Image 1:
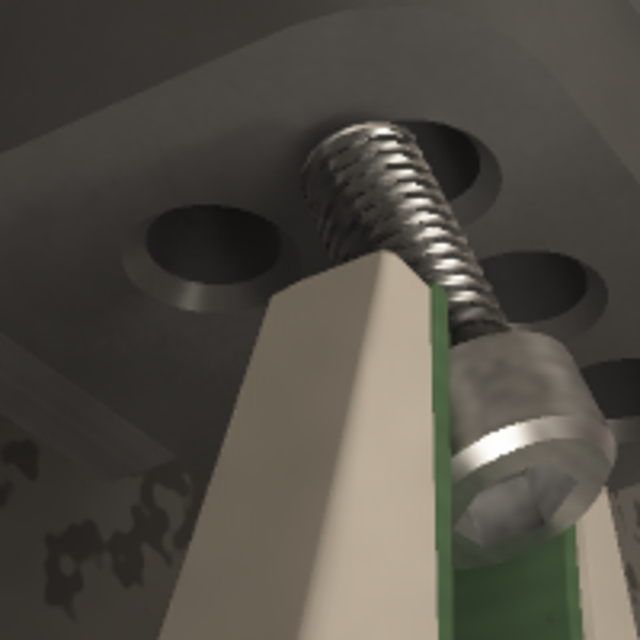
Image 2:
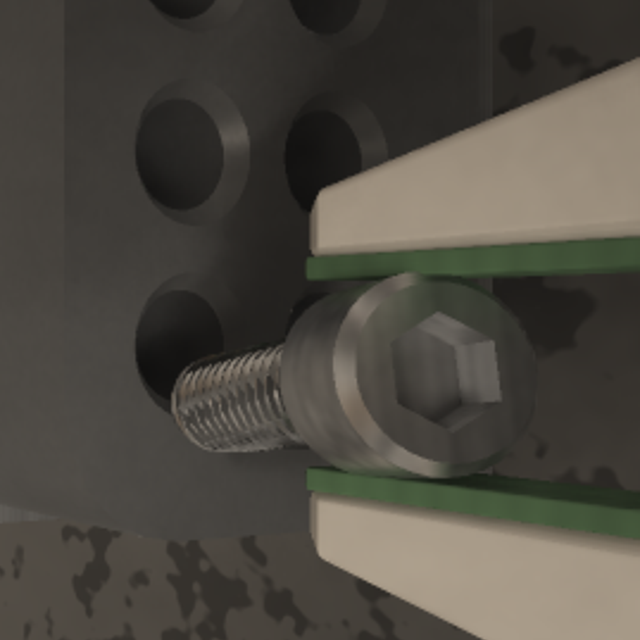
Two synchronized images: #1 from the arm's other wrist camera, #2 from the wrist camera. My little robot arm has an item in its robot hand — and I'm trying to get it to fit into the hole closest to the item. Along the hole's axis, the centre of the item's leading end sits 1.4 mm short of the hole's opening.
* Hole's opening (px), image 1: (410, 181)
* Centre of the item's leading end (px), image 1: (358, 163)
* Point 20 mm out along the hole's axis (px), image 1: (408, 449)
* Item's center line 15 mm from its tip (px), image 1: (440, 340)
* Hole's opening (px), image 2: (193, 346)
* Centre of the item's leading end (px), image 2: (216, 404)
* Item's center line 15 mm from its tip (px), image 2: (328, 388)
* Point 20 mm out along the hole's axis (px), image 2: (431, 351)
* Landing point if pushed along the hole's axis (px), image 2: (203, 403)
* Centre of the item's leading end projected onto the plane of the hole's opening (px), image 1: (359, 146)

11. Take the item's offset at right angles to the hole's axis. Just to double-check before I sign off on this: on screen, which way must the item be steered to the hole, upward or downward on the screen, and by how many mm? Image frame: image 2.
Upward, 4.6 mm

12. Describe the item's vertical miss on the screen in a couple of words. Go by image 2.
Too far down

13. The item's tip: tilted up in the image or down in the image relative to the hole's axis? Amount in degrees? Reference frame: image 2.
7 degrees down

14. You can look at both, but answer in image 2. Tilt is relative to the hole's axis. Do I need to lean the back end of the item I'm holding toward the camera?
No.

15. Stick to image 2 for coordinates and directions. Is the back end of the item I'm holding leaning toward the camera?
Yes.

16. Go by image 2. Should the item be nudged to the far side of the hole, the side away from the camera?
No

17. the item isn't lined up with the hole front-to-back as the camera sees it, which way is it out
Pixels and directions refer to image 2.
back, away from the camera

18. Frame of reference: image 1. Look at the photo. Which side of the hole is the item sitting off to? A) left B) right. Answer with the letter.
A

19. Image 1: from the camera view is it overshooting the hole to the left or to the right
to the left
